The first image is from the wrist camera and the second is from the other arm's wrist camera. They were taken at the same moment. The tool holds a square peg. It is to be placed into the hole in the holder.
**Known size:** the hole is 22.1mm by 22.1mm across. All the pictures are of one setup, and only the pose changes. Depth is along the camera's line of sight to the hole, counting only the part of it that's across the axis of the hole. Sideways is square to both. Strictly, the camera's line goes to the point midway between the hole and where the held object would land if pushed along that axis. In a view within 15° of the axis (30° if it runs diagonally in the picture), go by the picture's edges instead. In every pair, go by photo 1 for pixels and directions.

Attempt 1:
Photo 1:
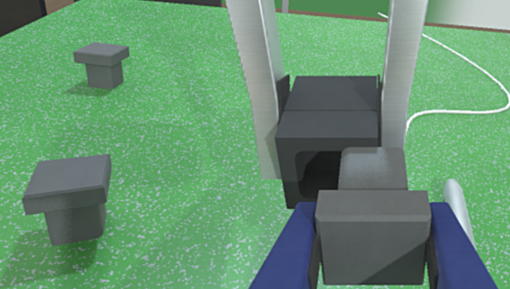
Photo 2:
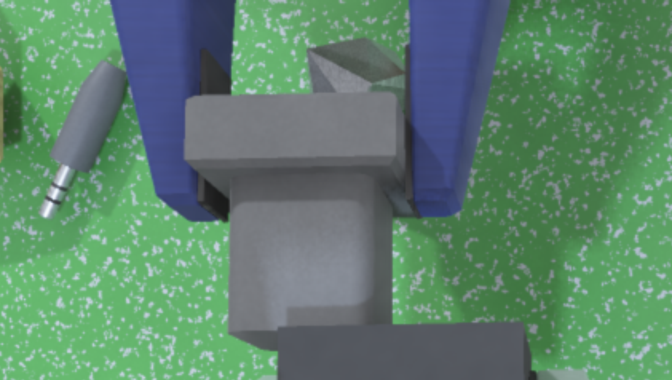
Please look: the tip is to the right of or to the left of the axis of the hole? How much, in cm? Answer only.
1.5 cm right
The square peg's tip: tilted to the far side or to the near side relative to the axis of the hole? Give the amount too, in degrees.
0°
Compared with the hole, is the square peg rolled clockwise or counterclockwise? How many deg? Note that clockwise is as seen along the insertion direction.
0°
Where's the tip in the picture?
[373, 171]

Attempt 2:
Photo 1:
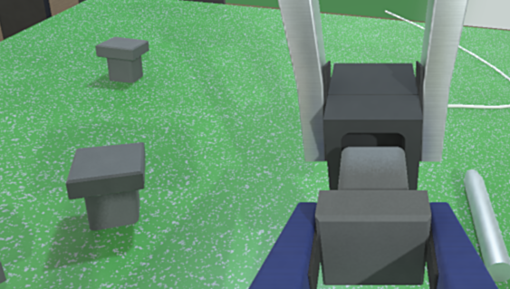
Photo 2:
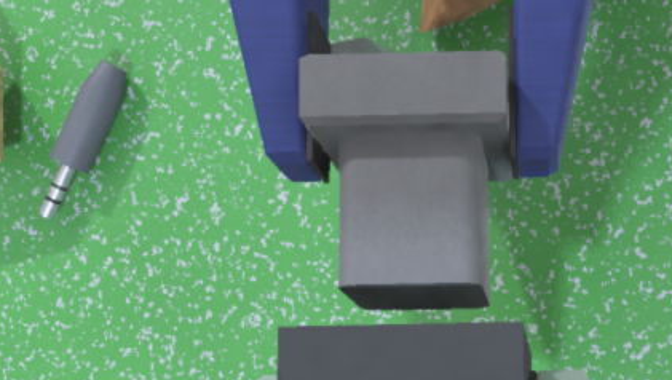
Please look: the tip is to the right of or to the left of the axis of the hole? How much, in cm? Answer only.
0.0 cm
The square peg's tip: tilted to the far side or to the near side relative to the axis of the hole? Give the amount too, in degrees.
0°
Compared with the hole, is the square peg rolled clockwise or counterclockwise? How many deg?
0°
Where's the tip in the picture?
[373, 171]

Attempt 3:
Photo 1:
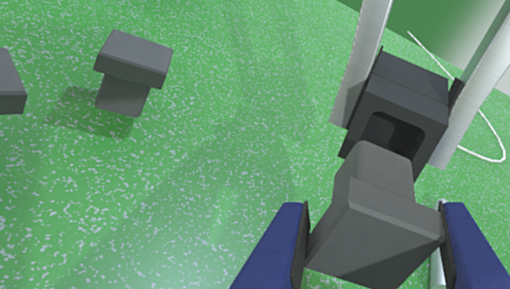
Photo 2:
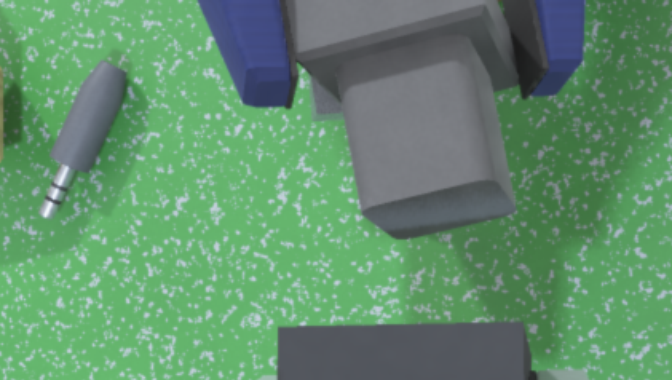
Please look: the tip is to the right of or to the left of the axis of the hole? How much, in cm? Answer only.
0.4 cm left
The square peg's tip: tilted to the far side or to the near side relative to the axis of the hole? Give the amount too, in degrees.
2° to the near side
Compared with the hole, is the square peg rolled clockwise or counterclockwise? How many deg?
8° clockwise
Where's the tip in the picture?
[372, 171]

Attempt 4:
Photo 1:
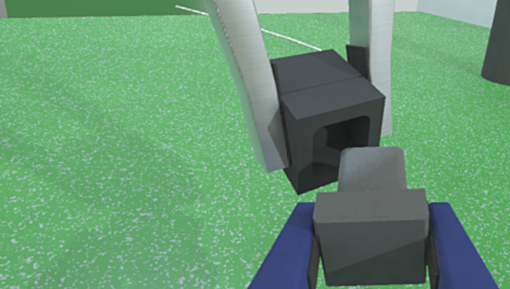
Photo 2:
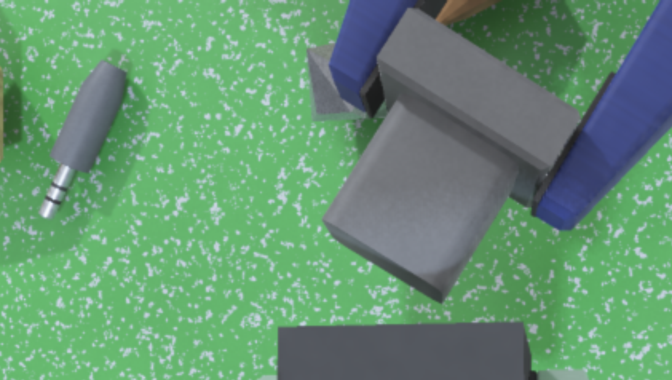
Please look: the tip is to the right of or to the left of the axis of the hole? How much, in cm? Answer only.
0.3 cm right
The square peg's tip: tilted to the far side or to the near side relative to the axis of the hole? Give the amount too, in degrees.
19° to the far side
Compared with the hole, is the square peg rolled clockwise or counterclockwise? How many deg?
8° counterclockwise
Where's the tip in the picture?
[373, 171]
